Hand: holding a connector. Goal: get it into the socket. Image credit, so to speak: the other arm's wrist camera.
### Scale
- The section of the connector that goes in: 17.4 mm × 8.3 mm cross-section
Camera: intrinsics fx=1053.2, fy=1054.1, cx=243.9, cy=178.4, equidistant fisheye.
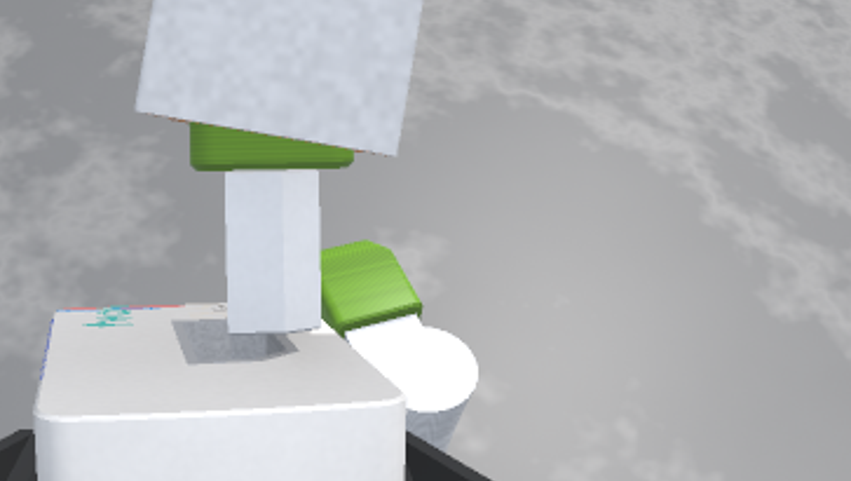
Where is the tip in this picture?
[275, 320]

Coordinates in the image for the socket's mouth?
[232, 338]

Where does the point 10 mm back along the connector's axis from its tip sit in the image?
[273, 216]

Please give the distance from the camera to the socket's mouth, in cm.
10.3 cm

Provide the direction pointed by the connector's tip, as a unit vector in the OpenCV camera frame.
[0.02, 1.00, 0.01]

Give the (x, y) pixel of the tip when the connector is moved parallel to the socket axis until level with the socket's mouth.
[275, 341]

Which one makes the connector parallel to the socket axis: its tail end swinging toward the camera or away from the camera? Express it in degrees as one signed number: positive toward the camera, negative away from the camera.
3

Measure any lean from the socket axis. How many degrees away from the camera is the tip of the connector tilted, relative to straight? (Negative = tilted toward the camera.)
-3°

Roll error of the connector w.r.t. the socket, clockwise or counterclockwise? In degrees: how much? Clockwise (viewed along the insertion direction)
10° clockwise

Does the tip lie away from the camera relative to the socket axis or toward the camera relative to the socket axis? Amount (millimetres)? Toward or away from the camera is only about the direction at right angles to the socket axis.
1.5 mm toward

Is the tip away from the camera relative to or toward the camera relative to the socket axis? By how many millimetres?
1.5 mm toward

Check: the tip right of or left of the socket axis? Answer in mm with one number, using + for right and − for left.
4.1

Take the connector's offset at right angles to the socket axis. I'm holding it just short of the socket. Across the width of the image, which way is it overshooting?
To the right.
